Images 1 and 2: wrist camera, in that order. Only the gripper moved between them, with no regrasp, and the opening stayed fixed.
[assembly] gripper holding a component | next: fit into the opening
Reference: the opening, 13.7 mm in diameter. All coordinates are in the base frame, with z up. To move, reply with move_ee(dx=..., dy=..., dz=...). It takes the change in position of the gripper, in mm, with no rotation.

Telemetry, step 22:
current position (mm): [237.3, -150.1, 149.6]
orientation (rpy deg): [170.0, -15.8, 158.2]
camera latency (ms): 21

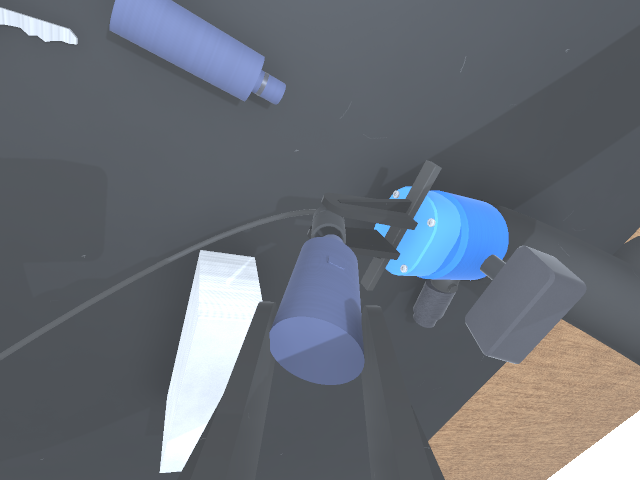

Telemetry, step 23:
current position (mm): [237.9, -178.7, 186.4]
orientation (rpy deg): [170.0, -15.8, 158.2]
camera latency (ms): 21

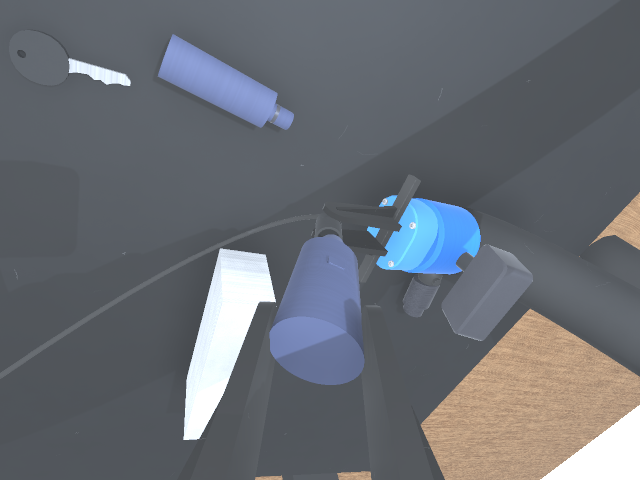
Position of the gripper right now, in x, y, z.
[237.9, -178.7, 186.4]

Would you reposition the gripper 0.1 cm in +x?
move_ee(dx=1.0, dy=0.0, dz=0.0)

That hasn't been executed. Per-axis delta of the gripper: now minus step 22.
[0.6, -28.6, 36.8]
